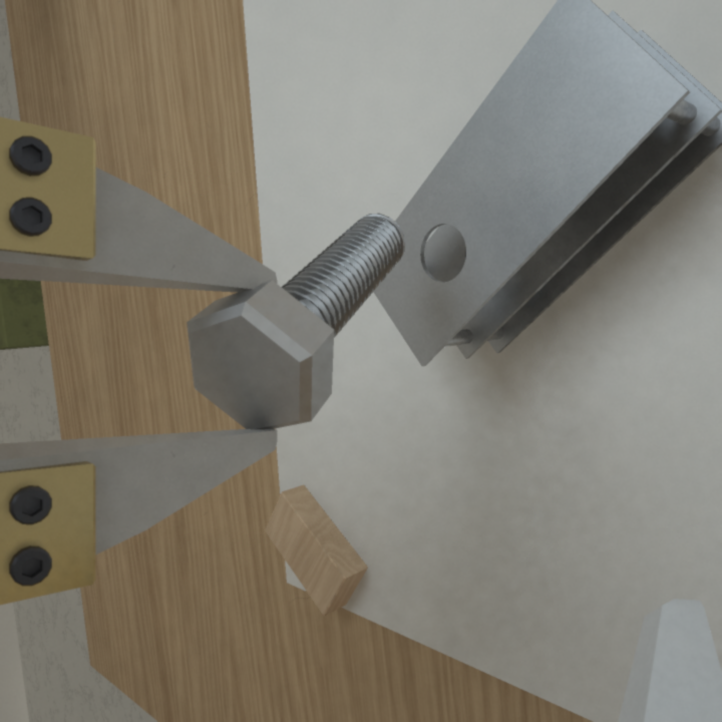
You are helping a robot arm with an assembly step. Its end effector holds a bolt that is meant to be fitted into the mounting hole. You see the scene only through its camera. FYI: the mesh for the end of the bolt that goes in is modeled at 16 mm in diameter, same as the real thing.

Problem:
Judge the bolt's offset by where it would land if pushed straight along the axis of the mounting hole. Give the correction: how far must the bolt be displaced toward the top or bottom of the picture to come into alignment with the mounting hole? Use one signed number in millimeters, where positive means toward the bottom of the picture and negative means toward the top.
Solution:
+3 mm
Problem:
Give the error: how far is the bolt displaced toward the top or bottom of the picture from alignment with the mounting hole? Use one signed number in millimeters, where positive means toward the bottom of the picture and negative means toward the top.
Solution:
-3 mm
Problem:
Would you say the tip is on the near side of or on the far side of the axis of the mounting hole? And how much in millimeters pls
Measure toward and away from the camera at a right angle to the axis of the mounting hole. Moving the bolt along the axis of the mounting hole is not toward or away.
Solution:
far side, 2 mm
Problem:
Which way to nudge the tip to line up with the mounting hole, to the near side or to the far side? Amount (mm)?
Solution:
near side, 2 mm
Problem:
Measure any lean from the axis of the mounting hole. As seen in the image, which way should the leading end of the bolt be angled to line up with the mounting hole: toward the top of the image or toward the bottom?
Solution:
bottom
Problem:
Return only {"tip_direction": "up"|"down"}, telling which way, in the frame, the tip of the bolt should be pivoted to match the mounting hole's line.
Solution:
{"tip_direction": "down"}
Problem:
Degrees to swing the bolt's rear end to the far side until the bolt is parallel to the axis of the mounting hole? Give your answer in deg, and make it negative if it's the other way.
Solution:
24
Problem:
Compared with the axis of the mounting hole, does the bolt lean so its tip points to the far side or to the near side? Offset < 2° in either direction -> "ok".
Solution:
far side
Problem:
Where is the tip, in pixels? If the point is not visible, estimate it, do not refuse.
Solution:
(378, 240)
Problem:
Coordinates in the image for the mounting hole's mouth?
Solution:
(442, 253)
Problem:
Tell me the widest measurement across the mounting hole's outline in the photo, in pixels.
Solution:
59 px
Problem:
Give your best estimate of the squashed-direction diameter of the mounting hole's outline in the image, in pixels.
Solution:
46 px
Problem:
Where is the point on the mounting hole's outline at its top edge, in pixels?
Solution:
(444, 223)
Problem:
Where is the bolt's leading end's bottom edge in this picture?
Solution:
(381, 265)
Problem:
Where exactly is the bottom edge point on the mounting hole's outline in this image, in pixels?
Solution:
(441, 282)
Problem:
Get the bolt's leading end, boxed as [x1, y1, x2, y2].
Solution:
[354, 214, 404, 265]
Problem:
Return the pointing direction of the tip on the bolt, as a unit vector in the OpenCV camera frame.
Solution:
[0.36, -0.49, 0.79]
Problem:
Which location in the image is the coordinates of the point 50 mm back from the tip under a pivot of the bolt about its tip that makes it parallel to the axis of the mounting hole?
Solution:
(218, 234)
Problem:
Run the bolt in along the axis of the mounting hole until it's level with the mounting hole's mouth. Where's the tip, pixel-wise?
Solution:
(437, 243)
